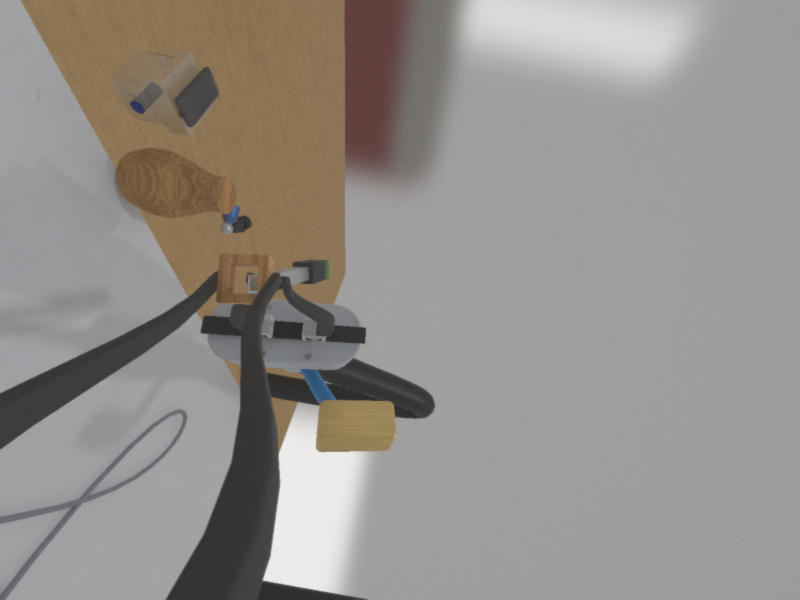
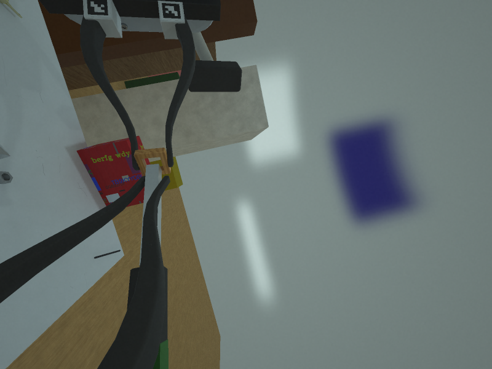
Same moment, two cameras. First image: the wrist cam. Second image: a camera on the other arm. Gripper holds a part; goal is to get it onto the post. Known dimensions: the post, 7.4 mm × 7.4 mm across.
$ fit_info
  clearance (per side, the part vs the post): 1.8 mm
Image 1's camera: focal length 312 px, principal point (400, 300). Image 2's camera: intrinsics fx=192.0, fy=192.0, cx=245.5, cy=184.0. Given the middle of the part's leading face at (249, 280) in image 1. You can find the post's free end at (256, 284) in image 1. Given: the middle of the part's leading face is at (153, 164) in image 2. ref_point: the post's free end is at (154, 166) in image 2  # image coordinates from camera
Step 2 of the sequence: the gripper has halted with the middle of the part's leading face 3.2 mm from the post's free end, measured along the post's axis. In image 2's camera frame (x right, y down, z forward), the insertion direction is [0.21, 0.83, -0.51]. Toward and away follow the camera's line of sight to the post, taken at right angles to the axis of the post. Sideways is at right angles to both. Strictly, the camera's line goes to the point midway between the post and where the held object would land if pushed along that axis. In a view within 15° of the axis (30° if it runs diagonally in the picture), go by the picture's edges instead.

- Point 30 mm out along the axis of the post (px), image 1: (211, 295)
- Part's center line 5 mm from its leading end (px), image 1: (242, 278)
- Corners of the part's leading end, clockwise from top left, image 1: (227, 256), (274, 258), (271, 305), (223, 303)
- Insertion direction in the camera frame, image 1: [-0.01, -0.16, 0.99]
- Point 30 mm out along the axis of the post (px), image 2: (155, 134)
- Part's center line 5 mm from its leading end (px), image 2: (154, 160)
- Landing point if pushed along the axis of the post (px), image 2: (153, 168)
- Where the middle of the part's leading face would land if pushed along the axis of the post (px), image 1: (252, 279)
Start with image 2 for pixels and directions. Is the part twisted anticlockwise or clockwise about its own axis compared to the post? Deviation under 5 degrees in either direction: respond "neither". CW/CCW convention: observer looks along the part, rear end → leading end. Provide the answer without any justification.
neither
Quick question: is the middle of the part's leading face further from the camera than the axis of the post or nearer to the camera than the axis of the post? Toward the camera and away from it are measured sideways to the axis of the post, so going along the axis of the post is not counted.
Further
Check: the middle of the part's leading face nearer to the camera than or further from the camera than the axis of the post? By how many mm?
2 mm further
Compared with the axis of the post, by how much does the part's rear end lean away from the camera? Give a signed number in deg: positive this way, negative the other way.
14
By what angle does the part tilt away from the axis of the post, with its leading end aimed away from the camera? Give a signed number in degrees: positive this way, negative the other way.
-14
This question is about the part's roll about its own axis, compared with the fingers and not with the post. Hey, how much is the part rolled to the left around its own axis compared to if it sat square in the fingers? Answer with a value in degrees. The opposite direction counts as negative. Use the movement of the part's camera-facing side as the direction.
0
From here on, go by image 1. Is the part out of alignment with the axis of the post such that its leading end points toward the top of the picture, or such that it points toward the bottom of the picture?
Down
